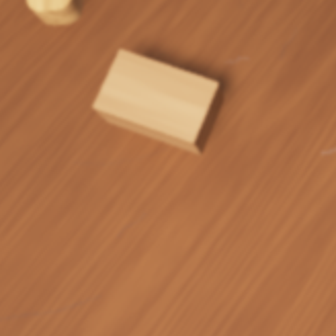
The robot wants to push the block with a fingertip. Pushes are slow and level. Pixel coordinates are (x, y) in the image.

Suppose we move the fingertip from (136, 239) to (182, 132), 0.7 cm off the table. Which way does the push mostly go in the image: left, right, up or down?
up

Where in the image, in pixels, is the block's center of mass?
(161, 103)

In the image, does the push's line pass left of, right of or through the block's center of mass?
Right of it

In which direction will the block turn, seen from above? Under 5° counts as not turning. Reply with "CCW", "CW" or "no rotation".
CCW
